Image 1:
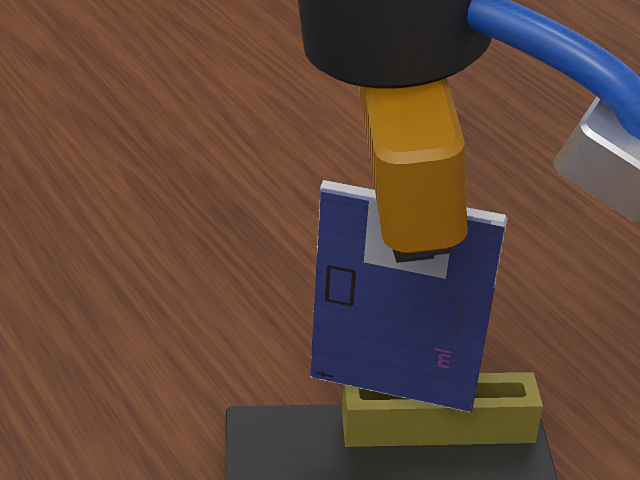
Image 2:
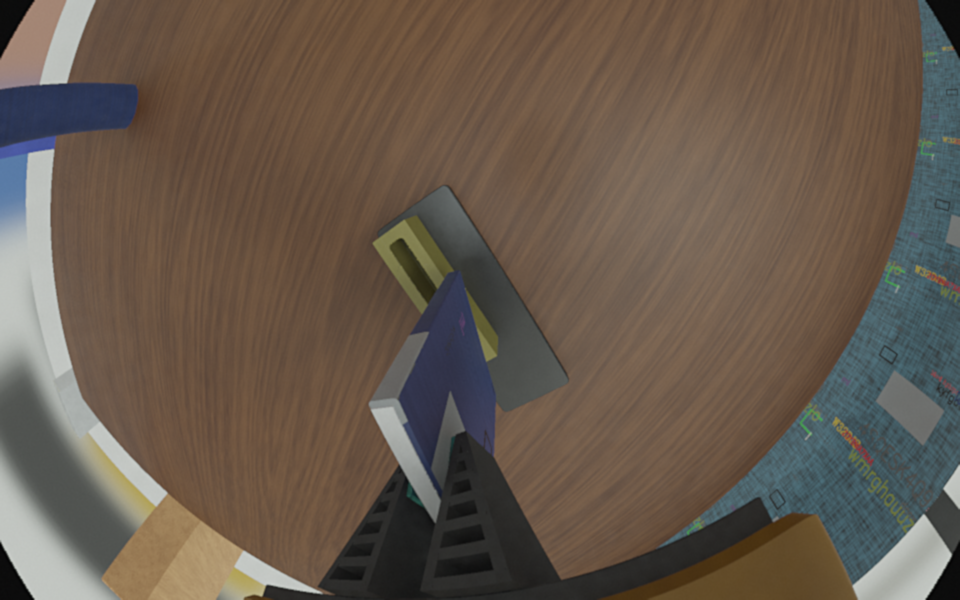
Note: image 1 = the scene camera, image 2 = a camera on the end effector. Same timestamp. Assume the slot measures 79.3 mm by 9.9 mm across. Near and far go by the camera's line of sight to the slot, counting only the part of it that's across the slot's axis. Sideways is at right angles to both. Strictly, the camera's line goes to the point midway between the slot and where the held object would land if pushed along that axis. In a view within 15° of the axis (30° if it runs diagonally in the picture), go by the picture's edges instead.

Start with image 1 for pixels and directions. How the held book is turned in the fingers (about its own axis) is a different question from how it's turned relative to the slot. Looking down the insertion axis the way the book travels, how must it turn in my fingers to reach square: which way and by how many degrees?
Counterclockwise, 18 degrees
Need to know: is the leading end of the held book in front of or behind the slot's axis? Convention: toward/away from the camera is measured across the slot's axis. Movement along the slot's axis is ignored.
in front
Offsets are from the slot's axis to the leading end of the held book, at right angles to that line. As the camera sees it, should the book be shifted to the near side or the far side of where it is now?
the far side
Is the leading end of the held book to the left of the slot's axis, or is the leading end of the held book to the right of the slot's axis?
left
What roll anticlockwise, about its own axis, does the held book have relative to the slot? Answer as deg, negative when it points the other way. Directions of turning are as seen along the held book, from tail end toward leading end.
-18
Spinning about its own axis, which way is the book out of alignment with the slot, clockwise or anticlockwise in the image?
It's out clockwise.
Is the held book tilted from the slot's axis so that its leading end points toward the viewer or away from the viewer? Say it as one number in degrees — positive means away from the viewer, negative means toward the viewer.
1
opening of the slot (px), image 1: (442, 390)
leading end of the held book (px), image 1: (391, 391)
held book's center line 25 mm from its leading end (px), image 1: (395, 352)
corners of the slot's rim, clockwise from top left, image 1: (358, 384), (523, 381), (527, 396), (360, 399)
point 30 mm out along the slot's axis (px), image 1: (448, 344)
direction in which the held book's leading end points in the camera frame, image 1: [-0.04, 0.77, 0.63]
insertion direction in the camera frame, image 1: [-0.03, 0.79, 0.61]
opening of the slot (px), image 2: (435, 301)
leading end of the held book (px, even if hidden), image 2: (473, 338)
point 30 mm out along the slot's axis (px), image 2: (423, 323)
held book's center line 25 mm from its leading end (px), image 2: (469, 360)
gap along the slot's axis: 9.6 mm
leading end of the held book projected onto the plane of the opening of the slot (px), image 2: (474, 330)
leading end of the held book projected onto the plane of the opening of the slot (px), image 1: (389, 405)
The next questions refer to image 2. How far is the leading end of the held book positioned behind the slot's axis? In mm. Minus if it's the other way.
8.6
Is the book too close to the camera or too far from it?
Too far
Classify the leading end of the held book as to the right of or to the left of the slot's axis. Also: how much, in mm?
26.1 mm right
